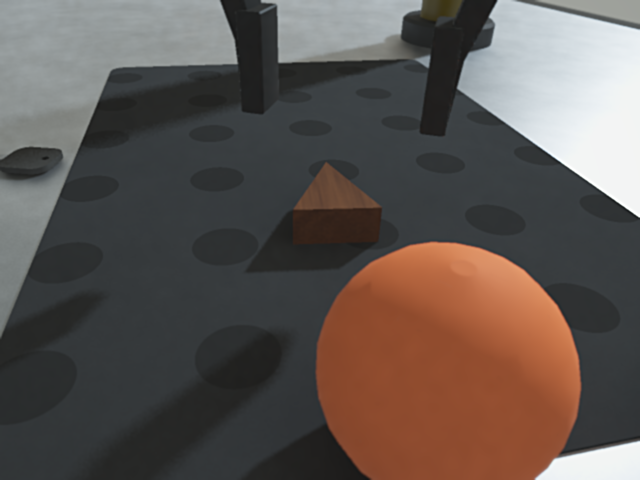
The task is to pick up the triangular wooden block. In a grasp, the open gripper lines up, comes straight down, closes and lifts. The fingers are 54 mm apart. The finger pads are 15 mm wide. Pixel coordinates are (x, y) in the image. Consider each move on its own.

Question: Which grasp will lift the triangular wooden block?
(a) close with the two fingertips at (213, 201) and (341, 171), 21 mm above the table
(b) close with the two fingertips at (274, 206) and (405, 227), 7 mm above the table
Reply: (b)

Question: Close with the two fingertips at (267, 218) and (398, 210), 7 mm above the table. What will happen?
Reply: It's held firmly, and lifts cleanly.

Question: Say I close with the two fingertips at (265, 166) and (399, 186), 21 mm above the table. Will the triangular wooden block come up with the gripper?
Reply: No

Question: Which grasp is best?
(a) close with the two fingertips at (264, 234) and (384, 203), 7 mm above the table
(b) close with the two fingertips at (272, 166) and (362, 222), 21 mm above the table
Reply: (a)

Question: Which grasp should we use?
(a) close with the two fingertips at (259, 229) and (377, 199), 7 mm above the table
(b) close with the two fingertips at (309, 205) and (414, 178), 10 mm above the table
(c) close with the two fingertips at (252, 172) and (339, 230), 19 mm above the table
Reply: (a)

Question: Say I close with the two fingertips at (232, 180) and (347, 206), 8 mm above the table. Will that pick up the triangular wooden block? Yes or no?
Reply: No

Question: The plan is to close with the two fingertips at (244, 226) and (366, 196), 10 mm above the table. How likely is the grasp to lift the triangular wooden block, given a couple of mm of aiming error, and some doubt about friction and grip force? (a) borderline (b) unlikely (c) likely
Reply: c
